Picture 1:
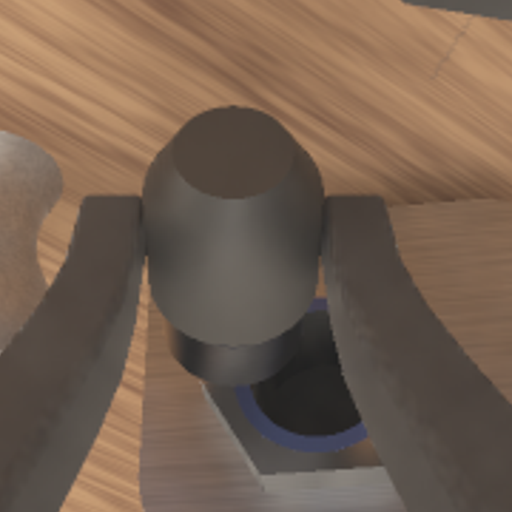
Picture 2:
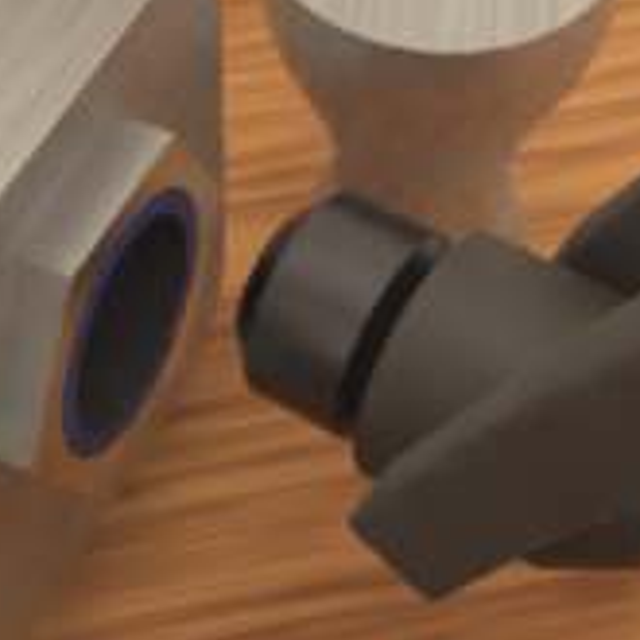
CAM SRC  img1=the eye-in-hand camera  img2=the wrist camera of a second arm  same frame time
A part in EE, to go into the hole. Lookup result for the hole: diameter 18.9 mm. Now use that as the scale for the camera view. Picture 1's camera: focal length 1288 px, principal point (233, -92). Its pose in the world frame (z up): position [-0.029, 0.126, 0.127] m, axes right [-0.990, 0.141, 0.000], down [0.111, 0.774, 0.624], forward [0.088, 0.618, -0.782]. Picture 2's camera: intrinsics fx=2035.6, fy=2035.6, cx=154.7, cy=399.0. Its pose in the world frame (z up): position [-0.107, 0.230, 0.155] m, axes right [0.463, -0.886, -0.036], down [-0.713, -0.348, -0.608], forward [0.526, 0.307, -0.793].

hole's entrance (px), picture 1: (318, 371)
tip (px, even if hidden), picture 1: (233, 334)
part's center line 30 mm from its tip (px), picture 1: (233, 188)
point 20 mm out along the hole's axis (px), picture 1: (302, 283)
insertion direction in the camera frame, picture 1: [0.14, 0.77, 0.62]
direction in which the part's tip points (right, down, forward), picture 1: [0.00, 0.78, 0.62]
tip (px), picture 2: (279, 278)
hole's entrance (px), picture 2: (132, 323)
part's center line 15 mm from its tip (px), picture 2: (437, 359)
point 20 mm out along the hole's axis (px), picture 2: (362, 411)
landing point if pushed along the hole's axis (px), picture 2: (192, 247)
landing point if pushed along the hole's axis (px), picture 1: (241, 367)

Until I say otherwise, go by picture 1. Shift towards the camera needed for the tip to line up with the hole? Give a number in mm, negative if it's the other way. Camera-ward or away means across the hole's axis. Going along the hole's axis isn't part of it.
3.1

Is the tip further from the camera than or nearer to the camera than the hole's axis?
further

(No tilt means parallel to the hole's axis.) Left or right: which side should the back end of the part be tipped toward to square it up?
Left

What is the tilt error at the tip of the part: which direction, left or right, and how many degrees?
Left, 8°

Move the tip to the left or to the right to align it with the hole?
right

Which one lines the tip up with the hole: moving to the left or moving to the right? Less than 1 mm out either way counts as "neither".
right

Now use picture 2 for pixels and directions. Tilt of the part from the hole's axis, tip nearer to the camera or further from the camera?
further

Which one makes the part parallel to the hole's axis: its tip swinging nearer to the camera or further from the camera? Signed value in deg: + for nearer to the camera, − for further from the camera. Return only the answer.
5
